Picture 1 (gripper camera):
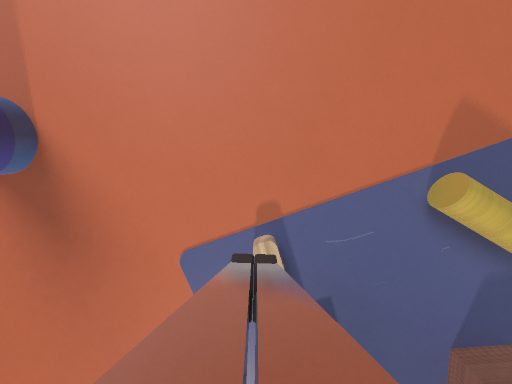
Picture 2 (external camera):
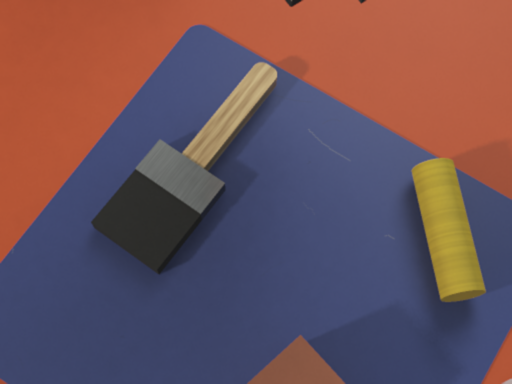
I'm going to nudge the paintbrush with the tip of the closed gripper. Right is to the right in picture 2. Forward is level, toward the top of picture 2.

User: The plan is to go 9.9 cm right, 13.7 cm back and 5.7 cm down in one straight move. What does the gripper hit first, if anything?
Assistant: The rod
